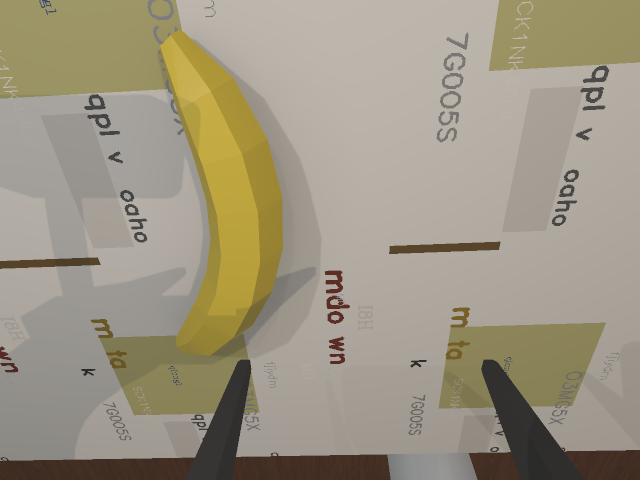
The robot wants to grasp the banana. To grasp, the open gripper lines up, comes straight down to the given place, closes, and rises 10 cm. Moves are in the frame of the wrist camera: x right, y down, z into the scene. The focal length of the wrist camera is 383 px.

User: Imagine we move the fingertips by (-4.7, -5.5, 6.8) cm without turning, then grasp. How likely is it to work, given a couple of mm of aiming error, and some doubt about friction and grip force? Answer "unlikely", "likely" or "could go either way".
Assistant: likely
